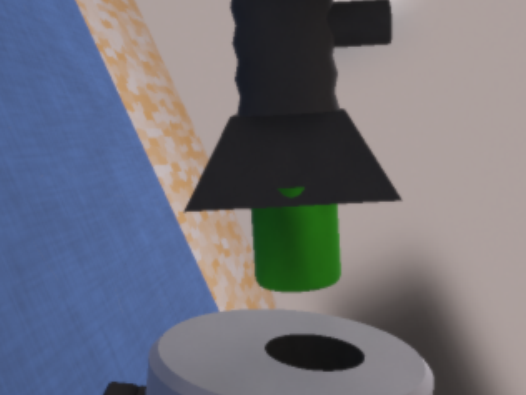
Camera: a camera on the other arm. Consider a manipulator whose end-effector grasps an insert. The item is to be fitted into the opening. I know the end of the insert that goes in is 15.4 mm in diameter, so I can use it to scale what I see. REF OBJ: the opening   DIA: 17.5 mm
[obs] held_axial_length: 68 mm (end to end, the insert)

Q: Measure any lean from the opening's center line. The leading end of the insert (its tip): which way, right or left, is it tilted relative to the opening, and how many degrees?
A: Right, 8°

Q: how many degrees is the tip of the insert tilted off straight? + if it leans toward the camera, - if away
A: -3°

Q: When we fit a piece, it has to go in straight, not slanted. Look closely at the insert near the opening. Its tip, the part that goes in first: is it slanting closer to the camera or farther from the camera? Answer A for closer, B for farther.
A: B

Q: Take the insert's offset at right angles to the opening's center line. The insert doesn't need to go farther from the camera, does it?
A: No, it doesn't.

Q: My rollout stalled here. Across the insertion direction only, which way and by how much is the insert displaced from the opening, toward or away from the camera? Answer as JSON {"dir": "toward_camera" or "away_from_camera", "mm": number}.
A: {"dir": "away_from_camera", "mm": 2}
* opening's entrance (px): (314, 351)
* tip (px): (298, 279)
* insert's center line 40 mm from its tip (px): (285, 54)
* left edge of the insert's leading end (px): (257, 281)
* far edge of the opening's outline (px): (315, 334)
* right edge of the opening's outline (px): (364, 356)
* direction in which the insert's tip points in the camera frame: [0.06, 1.00, 0.05]
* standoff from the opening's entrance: 12 mm
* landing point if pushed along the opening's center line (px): (293, 344)
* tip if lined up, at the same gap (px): (320, 284)
